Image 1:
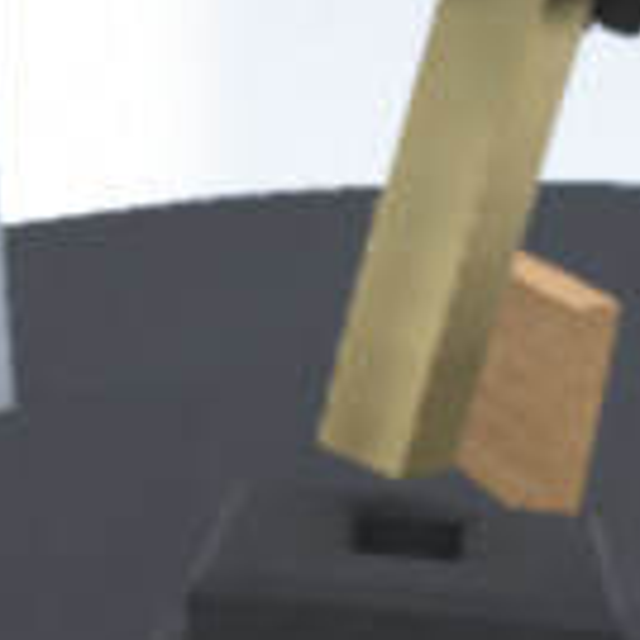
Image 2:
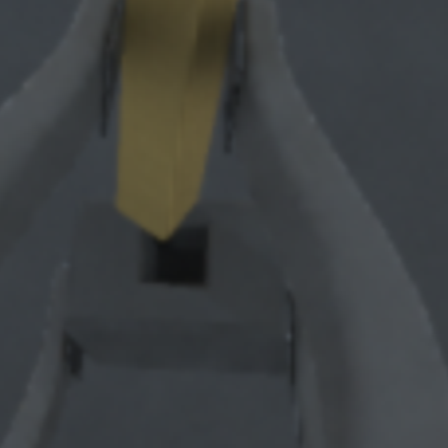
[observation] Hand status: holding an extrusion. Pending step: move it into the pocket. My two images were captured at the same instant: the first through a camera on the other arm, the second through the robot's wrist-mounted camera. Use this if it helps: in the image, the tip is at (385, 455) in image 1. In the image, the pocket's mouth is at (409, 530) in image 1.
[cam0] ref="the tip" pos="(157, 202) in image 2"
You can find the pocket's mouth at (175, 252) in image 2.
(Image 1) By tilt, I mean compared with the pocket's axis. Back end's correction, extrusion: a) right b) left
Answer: b
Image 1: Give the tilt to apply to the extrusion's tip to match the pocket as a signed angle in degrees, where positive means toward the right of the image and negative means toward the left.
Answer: +10.1°
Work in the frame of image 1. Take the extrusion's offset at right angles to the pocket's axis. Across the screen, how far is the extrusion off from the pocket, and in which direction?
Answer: 4.3 mm to the left
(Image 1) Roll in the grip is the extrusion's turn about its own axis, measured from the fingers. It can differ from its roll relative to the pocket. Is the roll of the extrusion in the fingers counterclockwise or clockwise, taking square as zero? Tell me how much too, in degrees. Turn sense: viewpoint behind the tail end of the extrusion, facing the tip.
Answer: Clockwise, 29.4 degrees
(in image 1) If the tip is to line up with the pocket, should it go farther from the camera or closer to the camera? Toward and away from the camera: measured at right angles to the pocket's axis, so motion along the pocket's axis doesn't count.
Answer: Closer
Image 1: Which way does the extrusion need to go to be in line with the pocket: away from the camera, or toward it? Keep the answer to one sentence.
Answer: It needs to go toward the camera.
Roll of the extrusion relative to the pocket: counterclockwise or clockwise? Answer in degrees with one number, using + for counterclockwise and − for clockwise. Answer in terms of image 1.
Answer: -31.0
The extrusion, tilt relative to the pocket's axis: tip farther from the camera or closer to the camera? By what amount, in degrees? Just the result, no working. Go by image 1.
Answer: Closer, 4.5 degrees
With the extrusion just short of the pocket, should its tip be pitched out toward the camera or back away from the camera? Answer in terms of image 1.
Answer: Back away from the camera
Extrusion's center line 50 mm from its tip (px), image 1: (480, 120)
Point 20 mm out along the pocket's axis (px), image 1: (422, 394)
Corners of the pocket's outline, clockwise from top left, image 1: (357, 504), (465, 514), (466, 559), (348, 548)
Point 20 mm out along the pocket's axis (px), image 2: (165, 224)
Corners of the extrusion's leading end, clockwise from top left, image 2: (150, 164), (199, 197), (164, 241), (114, 207)
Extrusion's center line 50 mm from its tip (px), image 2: (170, 94)
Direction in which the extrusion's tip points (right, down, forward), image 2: [-0.04, 0.49, 0.87]
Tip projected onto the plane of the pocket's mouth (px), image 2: (160, 212)
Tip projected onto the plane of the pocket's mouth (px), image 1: (382, 499)
